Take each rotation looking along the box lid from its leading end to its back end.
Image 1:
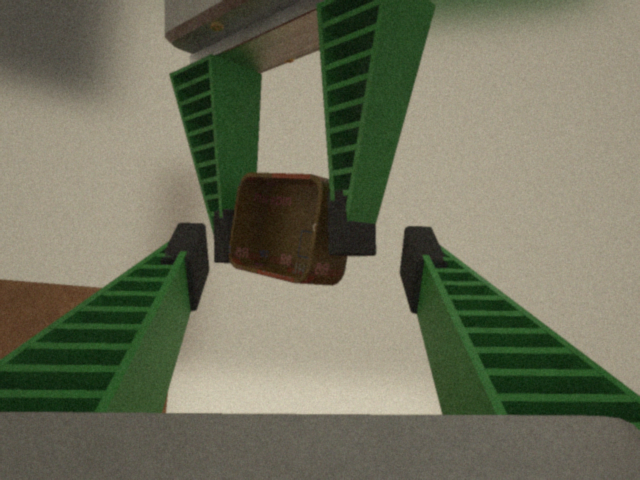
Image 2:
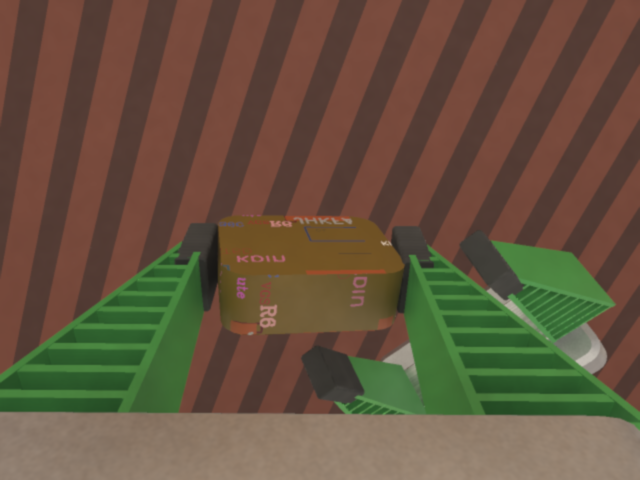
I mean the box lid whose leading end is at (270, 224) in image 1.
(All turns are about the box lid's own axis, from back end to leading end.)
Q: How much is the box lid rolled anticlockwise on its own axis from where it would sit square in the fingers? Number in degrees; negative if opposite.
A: -11

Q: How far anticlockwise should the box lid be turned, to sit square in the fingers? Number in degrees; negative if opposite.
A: 11
